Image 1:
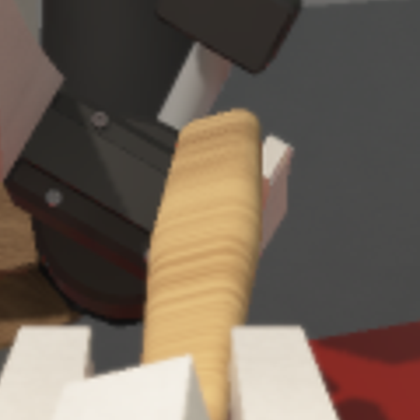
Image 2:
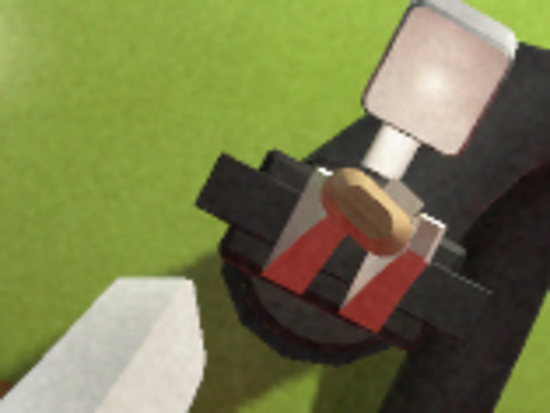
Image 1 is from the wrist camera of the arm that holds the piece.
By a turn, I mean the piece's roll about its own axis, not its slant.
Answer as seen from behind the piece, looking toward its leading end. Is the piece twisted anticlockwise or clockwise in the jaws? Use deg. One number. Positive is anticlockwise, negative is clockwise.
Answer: +15.8

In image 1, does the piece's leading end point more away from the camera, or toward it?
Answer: away

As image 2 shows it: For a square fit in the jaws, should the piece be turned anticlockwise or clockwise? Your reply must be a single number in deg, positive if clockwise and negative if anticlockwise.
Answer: -15.8
